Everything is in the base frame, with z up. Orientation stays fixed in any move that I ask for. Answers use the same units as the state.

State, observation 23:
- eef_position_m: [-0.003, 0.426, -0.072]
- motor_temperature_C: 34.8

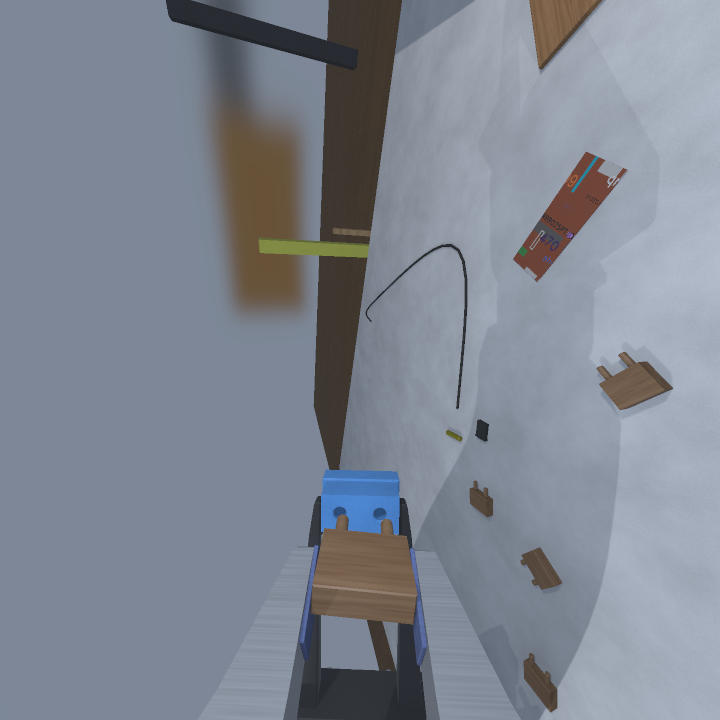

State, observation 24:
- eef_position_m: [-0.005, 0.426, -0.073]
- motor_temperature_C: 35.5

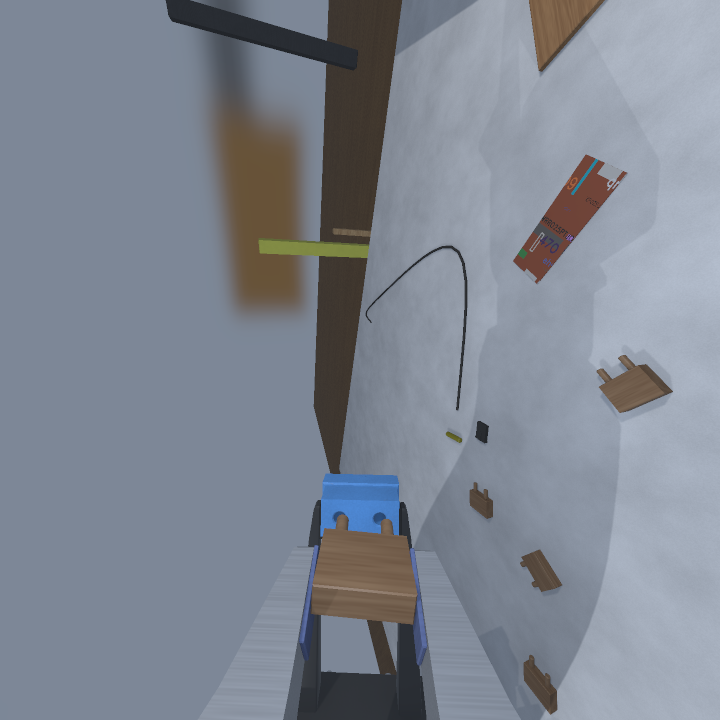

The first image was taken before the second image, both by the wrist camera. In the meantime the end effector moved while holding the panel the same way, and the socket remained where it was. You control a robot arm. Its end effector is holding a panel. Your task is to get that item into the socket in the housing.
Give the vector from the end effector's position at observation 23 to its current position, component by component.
[-0.002, 0.000, -0.001]
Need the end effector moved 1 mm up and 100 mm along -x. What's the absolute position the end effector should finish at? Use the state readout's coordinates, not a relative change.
[-0.105, 0.426, -0.072]
